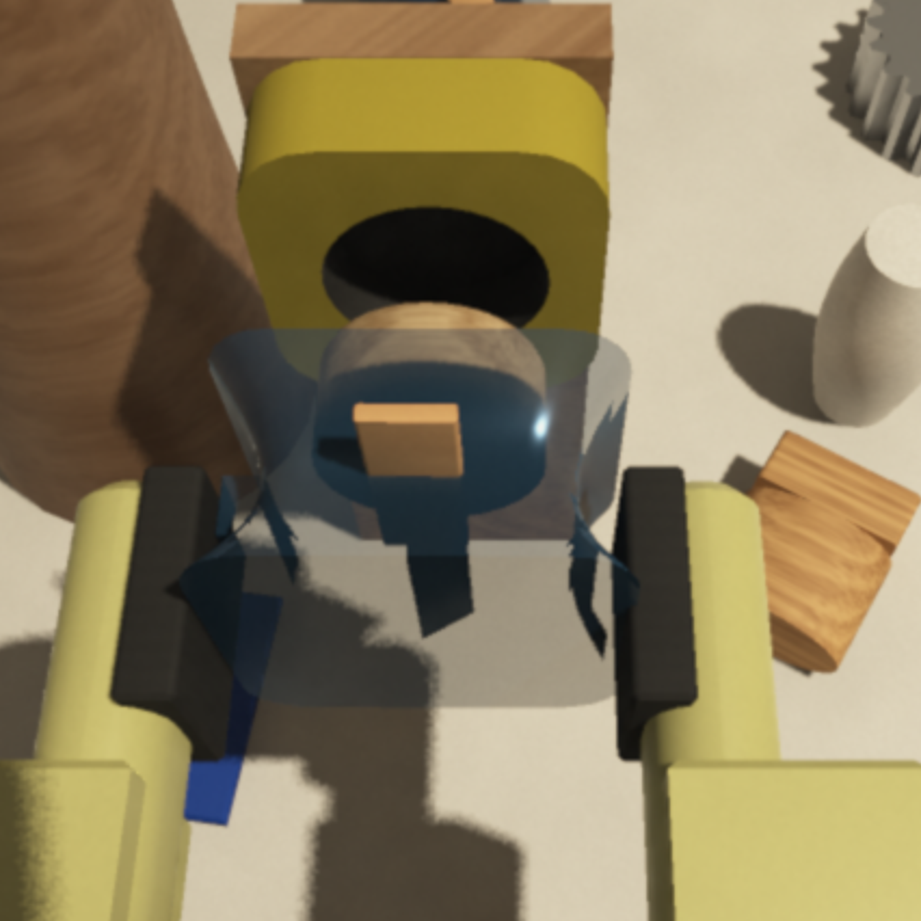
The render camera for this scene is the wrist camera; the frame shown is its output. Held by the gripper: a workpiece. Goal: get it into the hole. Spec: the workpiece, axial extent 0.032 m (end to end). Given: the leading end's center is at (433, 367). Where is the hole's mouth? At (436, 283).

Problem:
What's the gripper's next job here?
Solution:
It's lined up and straight, so push it straight in.
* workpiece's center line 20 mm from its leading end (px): (426, 534)
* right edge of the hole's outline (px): (549, 289)
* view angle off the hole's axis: 52.6°
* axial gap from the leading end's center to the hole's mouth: 11.1 mm
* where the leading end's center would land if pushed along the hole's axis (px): (436, 284)
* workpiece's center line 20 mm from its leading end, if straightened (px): (427, 534)
